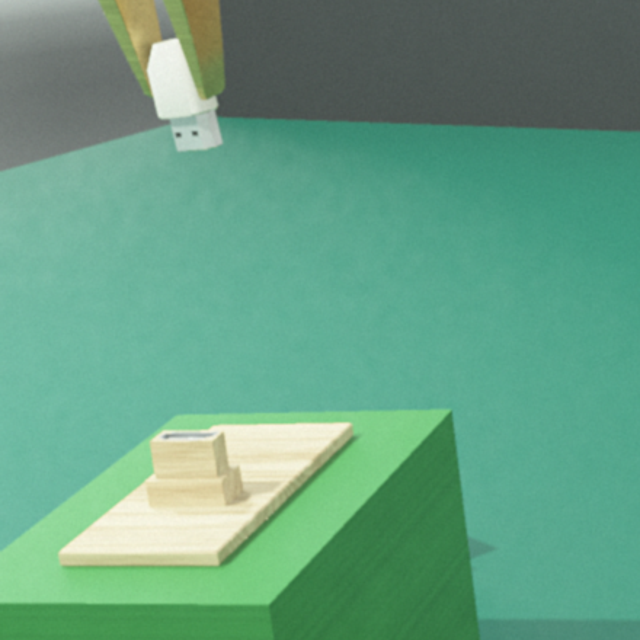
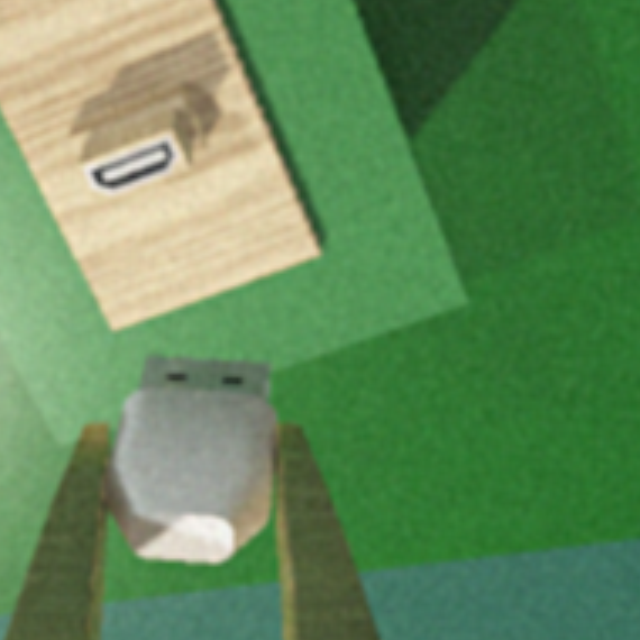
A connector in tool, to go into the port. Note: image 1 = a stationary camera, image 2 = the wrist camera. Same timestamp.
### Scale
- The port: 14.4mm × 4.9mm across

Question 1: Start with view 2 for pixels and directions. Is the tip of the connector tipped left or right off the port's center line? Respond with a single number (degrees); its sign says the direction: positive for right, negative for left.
5

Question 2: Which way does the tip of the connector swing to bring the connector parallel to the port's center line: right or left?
Left

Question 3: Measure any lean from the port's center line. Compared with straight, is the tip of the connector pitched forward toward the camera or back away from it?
The tip is pitched forward toward the camera.

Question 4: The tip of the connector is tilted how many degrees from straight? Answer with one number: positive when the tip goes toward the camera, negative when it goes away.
+3°

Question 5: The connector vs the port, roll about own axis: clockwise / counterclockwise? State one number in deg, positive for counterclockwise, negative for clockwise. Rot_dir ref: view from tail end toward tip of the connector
-23

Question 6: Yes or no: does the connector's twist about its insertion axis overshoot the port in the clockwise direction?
Yes

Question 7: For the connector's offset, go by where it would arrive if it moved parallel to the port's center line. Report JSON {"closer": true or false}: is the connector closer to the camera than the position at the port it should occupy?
{"closer": true}

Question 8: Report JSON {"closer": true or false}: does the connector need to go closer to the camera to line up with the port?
{"closer": false}

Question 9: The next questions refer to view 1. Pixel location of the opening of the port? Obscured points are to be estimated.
[187, 436]

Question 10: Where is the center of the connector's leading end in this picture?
[197, 148]

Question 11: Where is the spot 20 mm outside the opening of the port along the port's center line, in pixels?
[176, 361]

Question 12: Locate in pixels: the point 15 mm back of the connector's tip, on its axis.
[183, 90]

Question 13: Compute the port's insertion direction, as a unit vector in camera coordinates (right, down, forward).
[0.11, 0.97, 0.20]

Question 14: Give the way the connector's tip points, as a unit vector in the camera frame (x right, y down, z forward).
[0.21, 0.96, 0.17]

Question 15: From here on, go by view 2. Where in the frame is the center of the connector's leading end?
[208, 374]

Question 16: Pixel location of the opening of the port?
[133, 167]

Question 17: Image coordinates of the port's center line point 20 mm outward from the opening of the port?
[126, 217]

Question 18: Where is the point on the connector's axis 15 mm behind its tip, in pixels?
[194, 456]

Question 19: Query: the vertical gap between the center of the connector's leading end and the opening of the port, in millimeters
74.9

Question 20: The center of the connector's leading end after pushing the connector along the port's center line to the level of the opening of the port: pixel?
[211, 135]

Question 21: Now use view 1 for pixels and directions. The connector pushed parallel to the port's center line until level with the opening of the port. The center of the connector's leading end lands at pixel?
[238, 434]
